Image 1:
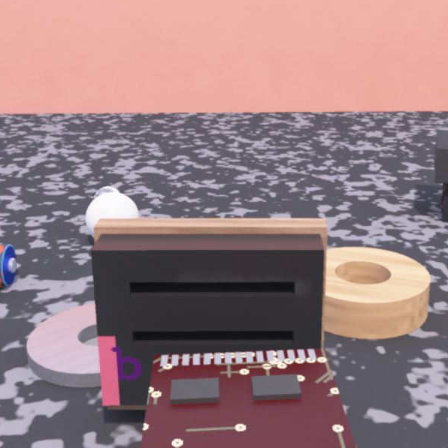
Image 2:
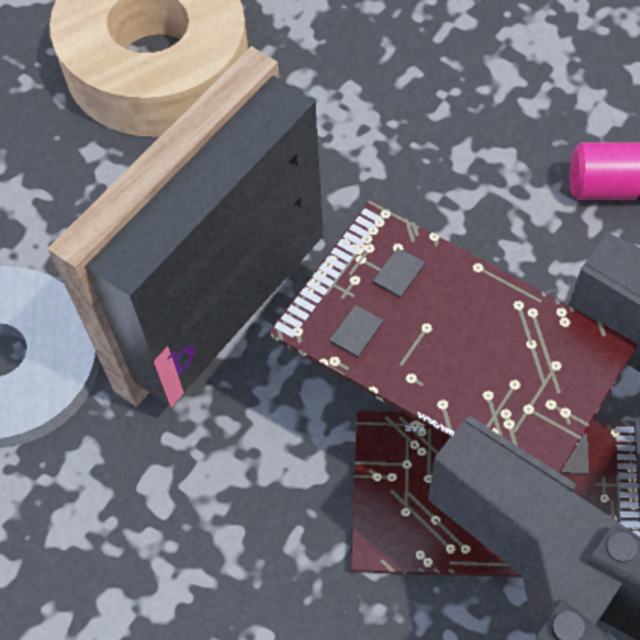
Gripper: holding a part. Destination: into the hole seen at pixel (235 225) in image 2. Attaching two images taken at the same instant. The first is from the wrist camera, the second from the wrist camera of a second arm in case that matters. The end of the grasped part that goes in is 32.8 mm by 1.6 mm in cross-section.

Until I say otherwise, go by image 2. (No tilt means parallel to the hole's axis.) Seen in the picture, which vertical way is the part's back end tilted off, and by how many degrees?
Up, 3°

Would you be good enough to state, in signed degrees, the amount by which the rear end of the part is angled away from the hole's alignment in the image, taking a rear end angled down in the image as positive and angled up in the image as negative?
-3°

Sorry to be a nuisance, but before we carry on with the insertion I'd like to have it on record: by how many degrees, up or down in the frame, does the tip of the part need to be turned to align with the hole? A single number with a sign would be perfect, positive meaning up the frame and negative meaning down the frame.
+3°

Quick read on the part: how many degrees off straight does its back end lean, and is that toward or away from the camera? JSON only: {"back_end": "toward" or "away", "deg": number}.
{"back_end": "away", "deg": 2}

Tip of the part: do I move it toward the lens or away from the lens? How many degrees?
Away from the lens, 2°

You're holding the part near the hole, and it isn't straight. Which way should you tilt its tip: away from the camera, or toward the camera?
away

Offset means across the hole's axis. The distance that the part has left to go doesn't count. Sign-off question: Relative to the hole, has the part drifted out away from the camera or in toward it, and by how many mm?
Out away from the camera, 9.6 mm
